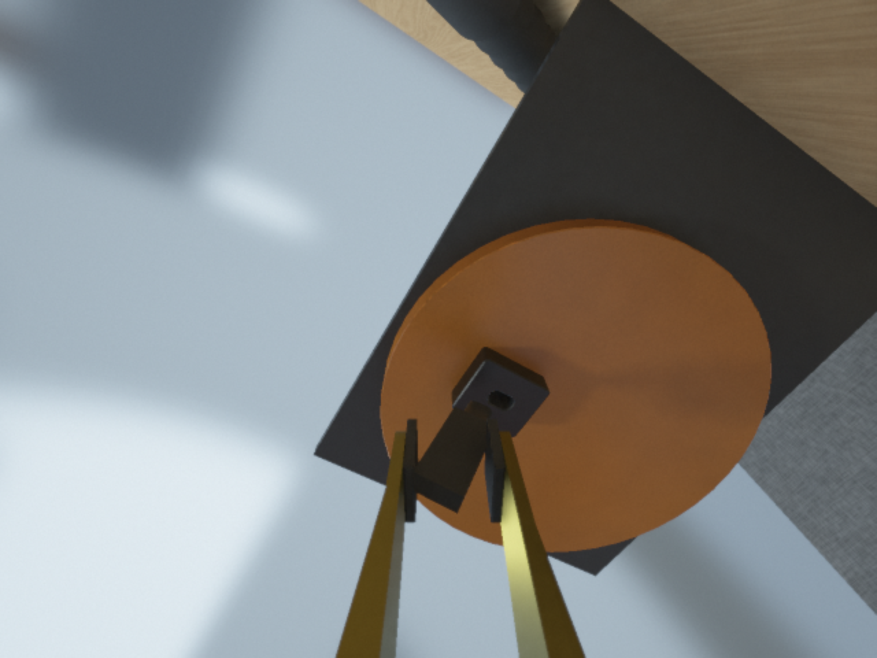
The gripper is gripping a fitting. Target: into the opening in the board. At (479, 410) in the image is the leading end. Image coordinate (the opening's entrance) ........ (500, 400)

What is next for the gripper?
Tilt the fitting's tail end 19° to the right and 8° further from the camera, pivoting on its leading end. Roll it 15° clockwise, as seen from its tail end. Move the fitting 6 mm to the right and 5 mm further from the camera. Then slide it straight in.

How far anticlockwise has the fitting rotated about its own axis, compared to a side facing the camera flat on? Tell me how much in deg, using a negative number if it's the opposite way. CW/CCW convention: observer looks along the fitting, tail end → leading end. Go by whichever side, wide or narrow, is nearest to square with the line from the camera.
+6

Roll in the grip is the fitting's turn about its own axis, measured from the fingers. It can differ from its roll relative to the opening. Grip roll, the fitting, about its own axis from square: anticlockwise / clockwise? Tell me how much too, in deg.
clockwise, 16°
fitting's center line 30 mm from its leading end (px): (440, 483)
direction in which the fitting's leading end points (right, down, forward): [0.35, -0.35, 0.87]
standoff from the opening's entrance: 9 mm
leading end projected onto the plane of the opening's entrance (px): (476, 390)
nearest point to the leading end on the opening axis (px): (505, 421)
